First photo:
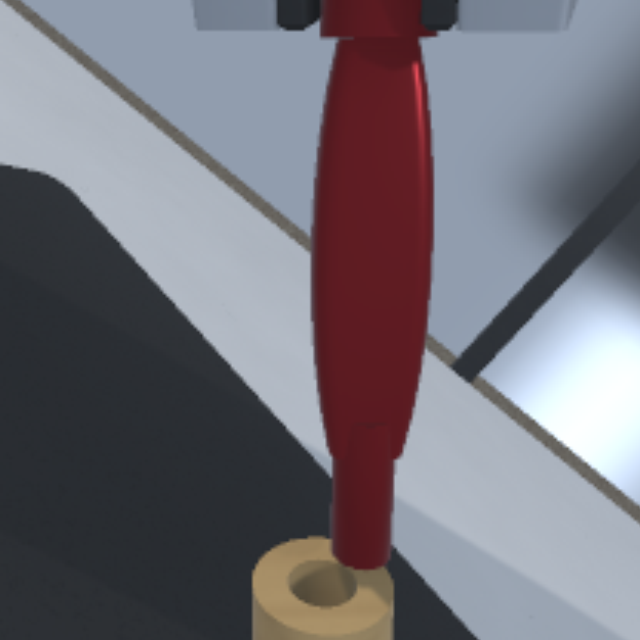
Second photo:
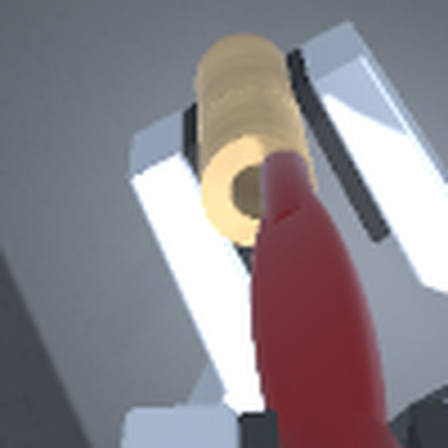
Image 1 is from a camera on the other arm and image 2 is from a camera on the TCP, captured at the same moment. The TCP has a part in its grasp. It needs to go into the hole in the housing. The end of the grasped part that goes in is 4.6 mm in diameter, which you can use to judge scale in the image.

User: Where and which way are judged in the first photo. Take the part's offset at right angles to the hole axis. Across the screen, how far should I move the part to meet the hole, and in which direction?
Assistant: 2.8 mm to the left

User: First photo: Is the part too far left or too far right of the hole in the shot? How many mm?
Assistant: Right, 2.8 mm

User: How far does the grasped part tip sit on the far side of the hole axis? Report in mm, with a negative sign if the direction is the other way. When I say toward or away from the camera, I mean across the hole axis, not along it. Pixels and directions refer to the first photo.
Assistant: 1.7

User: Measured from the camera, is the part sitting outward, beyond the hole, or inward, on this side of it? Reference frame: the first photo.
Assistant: Outward

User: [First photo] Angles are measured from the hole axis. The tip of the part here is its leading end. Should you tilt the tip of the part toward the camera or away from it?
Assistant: away

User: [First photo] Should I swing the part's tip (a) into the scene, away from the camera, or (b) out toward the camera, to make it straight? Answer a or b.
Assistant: a

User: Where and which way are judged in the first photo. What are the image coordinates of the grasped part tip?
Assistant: (360, 552)

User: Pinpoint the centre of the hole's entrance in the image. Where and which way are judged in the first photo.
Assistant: (322, 582)

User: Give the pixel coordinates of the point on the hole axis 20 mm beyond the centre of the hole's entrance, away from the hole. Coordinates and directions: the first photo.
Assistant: (326, 338)

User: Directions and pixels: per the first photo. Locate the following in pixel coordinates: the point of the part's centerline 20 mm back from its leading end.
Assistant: (368, 303)

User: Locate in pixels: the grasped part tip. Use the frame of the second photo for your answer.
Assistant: (284, 173)

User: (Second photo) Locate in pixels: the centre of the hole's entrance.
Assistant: (258, 191)

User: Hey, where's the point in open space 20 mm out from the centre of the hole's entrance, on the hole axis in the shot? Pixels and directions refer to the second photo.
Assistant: (277, 330)

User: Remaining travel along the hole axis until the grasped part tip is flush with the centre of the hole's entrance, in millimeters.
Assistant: 1.6 mm

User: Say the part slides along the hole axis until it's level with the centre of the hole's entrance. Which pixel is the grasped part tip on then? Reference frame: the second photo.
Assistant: (282, 164)

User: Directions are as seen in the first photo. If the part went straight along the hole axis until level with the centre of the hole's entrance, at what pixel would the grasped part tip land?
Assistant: (360, 570)

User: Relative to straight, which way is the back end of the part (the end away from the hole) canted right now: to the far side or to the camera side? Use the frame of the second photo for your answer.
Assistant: Camera side

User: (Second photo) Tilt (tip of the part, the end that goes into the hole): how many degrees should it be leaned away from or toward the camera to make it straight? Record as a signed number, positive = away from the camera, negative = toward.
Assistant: -3°
